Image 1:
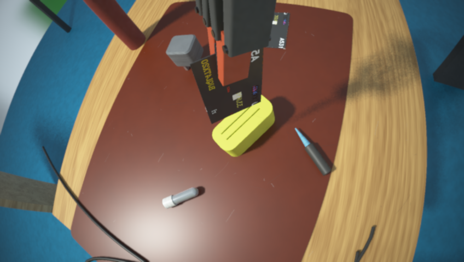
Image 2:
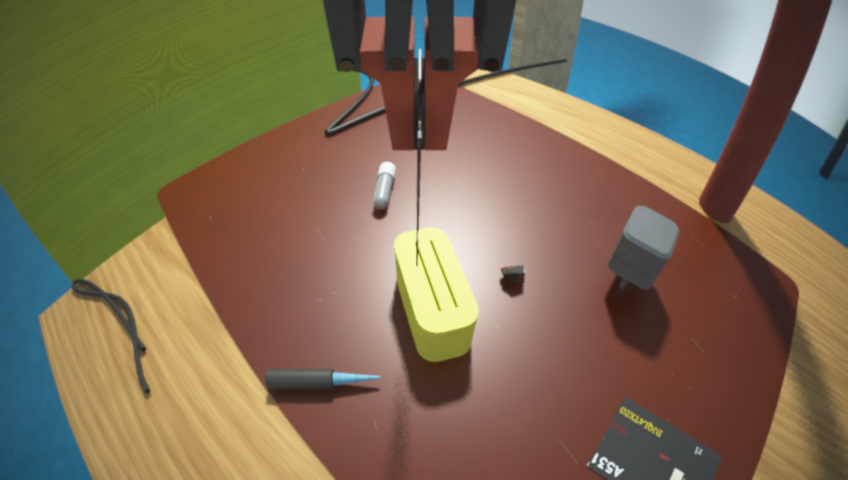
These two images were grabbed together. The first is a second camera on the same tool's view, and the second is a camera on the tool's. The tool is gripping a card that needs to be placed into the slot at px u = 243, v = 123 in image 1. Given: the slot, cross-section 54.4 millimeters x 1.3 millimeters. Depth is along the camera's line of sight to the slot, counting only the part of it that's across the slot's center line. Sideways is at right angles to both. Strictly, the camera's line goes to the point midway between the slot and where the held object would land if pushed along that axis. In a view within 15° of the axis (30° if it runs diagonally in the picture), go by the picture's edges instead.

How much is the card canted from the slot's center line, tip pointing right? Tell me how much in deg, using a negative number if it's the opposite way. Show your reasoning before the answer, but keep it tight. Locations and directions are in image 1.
Tip at (236, 112)
30 mm back along its center line: (234, 95)
If it were straight, that would be at (228, 99)
The difference has a component of 7.1 px right
At about 1.16 px/mm, that's 7.1 / 1.16 = 6.1 mm
Its top leans asin(6.1 / 30) = 12° that way, so its tip points left
=> -12
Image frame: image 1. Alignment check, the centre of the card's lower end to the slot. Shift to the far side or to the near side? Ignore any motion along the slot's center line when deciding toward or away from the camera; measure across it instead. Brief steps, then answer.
Image 1: tip at (236, 112), slot at (243, 123)
Image 2: tip at (417, 220), slot at (427, 274)
Let g be the gap along the axis, d the offset away from image 1's camera, and s the offset to the right in image 1
s ≈ -0.1 mm
In image 1 it looks 12.8 mm out along the axis: 0.4 g + 0.92 d = 12.8
In image 2 it looks 28.1 mm out along the axis: 0.62 g + 0.05 d - 0.78 s = 28.1
Solving: g = 45.7 mm, d = -5.9 mm
=> far side
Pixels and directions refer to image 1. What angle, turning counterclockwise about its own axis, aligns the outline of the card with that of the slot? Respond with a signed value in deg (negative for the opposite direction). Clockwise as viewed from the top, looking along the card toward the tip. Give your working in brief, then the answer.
Across its tip, its midline runs from (212, 123) to (259, 102)
Matched to the slot, that would run from (216, 128) to (255, 97)
So it's rolled about 15° clockwise
=> 15
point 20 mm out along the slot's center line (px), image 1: (239, 117)
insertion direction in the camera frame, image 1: [0.27, 0.31, 0.91]
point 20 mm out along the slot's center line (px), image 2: (427, 253)
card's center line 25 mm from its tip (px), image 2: (417, 191)
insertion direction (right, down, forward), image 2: [0.00, 0.68, 0.73]
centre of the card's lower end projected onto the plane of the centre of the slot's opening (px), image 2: (417, 274)
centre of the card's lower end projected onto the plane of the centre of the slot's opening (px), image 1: (245, 127)
